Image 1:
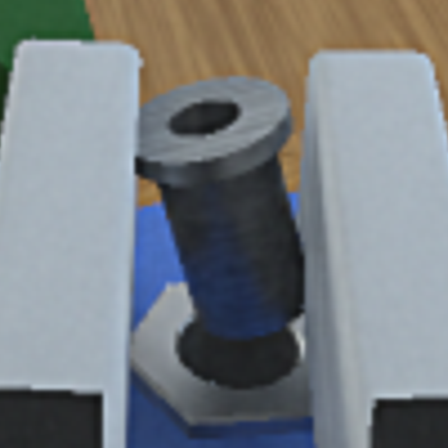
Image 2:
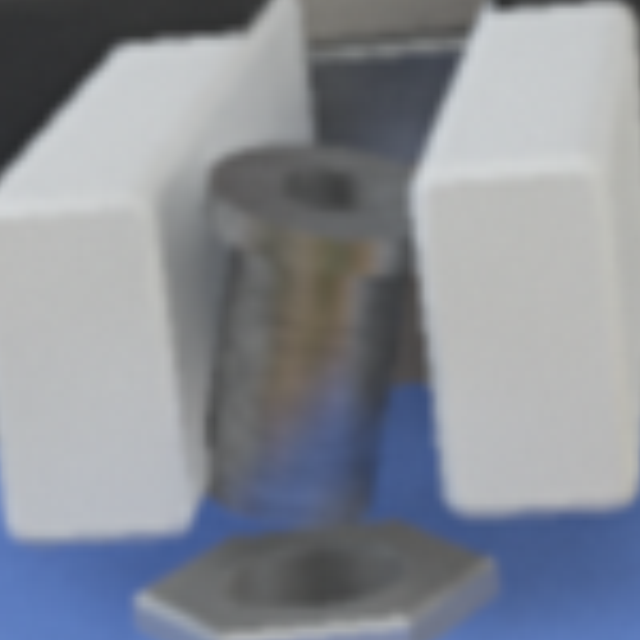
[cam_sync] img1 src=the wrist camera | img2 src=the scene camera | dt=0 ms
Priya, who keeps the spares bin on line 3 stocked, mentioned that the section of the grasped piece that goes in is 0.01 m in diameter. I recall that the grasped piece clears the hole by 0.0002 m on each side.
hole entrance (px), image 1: (239, 344)
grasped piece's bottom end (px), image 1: (254, 302)
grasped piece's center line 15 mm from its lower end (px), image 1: (213, 151)
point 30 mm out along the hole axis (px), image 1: (257, 52)
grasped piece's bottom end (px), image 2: (285, 486)
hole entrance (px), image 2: (313, 575)
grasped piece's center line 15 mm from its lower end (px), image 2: (322, 241)
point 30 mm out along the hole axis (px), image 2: (251, 54)
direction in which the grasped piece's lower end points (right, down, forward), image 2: [-0.12, 0.94, 0.33]
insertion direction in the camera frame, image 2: [0.12, 0.98, 0.17]
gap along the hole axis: 5.2 mm
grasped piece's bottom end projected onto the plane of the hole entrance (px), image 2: (296, 574)
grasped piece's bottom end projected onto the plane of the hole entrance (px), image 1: (251, 347)
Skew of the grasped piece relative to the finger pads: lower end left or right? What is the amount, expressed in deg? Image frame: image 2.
left, 15°
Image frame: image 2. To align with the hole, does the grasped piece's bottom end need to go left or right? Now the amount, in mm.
right, 1.0 mm
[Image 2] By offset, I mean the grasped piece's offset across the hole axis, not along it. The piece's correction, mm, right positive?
1.0 mm
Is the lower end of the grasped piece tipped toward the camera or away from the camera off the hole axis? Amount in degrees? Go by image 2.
away, 10°
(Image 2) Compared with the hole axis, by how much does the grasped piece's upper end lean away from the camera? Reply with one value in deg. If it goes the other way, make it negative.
-10
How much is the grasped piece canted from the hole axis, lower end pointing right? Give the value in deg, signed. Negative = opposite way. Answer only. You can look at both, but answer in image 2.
-14
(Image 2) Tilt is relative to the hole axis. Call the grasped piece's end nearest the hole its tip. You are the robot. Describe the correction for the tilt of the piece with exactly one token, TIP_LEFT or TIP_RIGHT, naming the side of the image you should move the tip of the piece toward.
TIP_RIGHT
